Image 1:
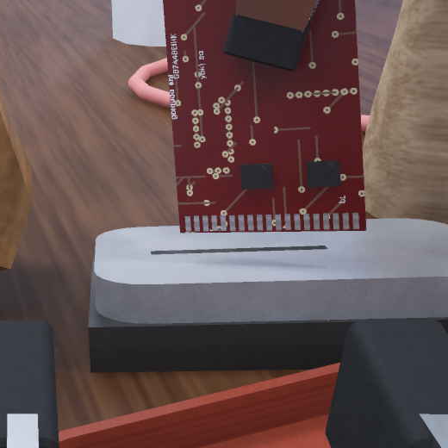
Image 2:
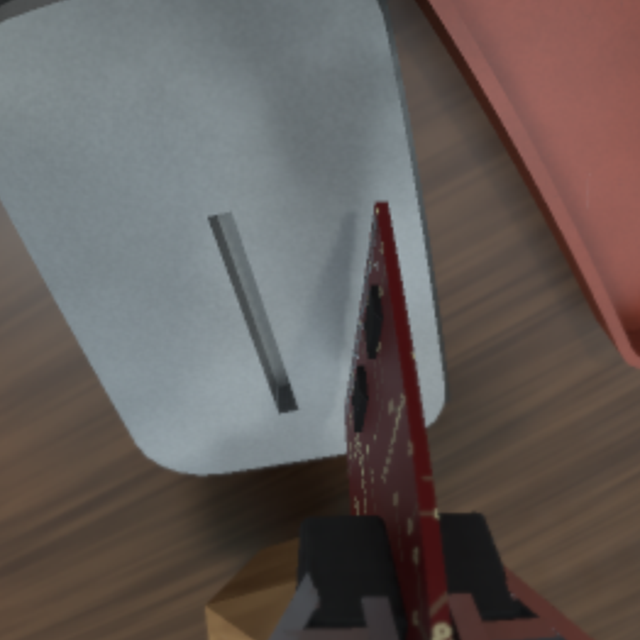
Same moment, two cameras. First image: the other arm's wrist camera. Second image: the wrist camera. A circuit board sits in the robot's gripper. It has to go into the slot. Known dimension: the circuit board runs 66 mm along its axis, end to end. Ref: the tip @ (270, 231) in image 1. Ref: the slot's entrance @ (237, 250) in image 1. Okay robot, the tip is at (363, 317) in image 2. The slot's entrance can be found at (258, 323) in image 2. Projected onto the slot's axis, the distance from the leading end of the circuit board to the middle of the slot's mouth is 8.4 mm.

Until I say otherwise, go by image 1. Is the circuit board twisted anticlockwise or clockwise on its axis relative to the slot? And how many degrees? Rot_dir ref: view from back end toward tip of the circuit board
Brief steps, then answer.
Across its tip, its midline runs from (181, 232) to (365, 230)
Matched to the slot, that would run from (180, 237) to (362, 224)
So it's rolled about 16° clockwise
So: clockwise, 16°
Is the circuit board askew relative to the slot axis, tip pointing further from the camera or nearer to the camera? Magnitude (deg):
nearer, 1°
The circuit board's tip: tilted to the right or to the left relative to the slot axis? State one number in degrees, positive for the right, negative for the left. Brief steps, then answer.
Tip at (270, 231)
30 mm back along its center line: (261, 97)
If it were straight, that would be at (267, 97)
The difference has a component of 5.8 px to the left
At about 4.75 px/mm, that's 5.8 / 4.75 = 1.2 mm
Its back end leans asin(1.2 / 30) = 2° that way, so its tip points to the right
So: 2
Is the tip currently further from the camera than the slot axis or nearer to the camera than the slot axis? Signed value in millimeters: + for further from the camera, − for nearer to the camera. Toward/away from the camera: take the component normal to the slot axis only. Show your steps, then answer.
Image 1: tip at (270, 231), slot at (237, 250)
Image 2: tip at (363, 317), slot at (258, 323)
Let g be the gap along the axis, d the offset away from image 1's camera, and s the offset to the right in image 1
s ≈ 7.3 mm
In image 1 it looks 4.2 mm out along the axis: 0.97 g + 0.26 d = 4.2
In image 2 it looks 14.5 mm across the axis (right is positive): -1.0 d - 0.09 s = 14.5
Solving: g = 8.4 mm, d = -15.2 mm
So: -15.2
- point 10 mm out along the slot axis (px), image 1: (236, 209)
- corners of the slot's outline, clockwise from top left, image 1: (150, 251), (324, 245), (328, 249), (151, 254)
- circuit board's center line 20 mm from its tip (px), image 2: (376, 434)
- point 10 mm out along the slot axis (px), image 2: (258, 371)
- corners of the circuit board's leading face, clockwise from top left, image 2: (374, 201), (387, 201), (354, 409), (344, 408)
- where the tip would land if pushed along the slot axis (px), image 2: (357, 278)
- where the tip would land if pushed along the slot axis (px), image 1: (270, 267)
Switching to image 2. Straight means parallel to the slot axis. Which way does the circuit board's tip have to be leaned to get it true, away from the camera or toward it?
Away
